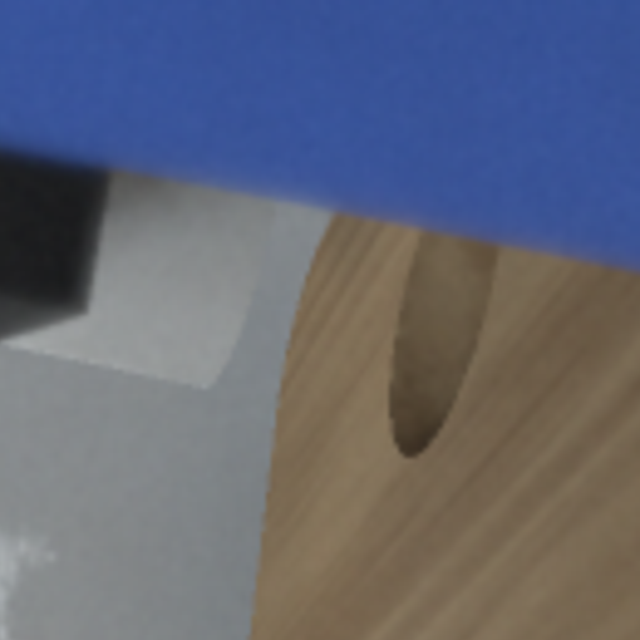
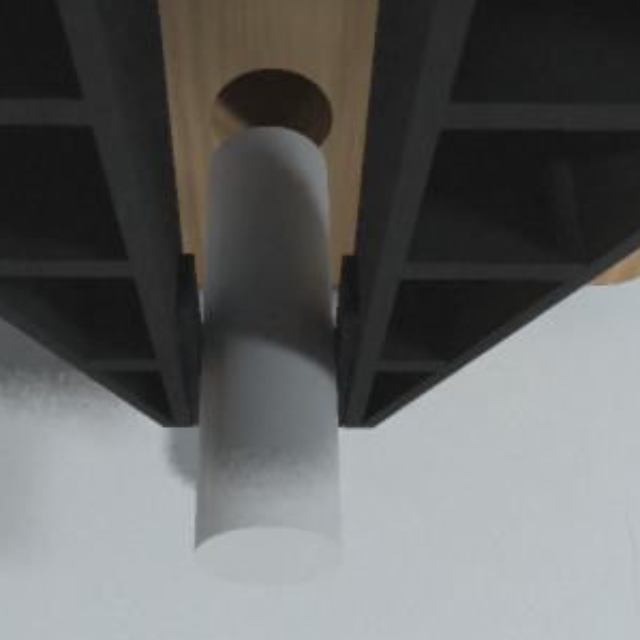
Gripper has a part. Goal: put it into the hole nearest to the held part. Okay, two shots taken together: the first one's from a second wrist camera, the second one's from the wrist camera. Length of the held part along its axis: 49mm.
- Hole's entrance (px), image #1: (443, 293)
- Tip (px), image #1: (238, 236)
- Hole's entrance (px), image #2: (271, 119)
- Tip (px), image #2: (267, 174)
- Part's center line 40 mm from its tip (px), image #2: (268, 475)
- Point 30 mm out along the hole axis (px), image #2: (271, 321)
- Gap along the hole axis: 9.4 mm
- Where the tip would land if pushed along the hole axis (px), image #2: (268, 115)
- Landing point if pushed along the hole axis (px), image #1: (448, 278)
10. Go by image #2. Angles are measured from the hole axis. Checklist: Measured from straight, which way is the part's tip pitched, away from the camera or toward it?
The tip is pitched 2° away from the camera.
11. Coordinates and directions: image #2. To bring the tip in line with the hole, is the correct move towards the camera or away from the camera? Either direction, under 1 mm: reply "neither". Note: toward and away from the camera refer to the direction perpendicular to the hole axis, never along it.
neither
